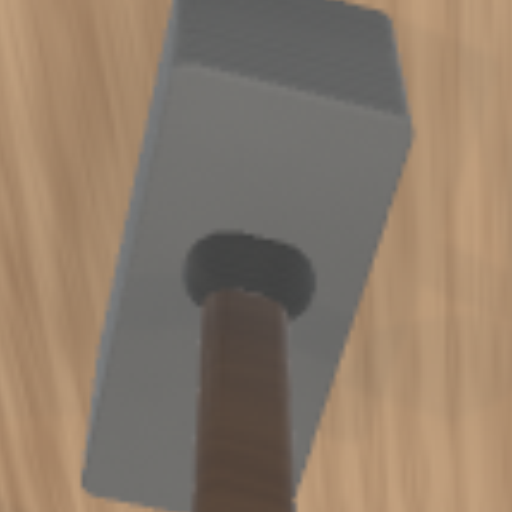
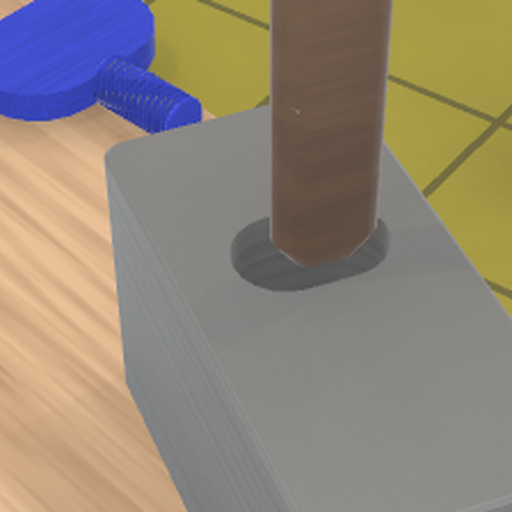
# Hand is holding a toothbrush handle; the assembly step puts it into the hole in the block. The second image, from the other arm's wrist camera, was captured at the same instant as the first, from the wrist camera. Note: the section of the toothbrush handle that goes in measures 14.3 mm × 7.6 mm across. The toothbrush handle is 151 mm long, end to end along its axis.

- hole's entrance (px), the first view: (249, 279)
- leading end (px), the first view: (245, 303)
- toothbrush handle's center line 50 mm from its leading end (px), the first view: (243, 484)
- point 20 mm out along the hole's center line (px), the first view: (249, 342)
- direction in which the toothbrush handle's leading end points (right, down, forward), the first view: [0.00, -0.67, 0.74]
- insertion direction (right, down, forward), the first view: [-0.01, -0.67, 0.74]
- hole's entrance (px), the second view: (310, 245)
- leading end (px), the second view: (322, 251)
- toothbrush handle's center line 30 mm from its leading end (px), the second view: (330, 51)
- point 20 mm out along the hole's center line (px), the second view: (314, 119)
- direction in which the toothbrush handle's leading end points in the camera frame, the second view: [0.03, 0.61, 0.79]
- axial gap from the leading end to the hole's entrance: 1.7 mm
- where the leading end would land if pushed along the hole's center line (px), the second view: (322, 261)
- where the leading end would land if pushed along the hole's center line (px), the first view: (245, 298)

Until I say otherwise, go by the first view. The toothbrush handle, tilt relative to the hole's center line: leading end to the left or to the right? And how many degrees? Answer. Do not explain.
0°

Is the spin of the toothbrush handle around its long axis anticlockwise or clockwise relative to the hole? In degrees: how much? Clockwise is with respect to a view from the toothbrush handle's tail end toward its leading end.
0°

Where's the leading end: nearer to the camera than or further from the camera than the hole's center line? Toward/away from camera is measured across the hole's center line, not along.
further

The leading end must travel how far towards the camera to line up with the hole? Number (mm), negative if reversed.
3.4
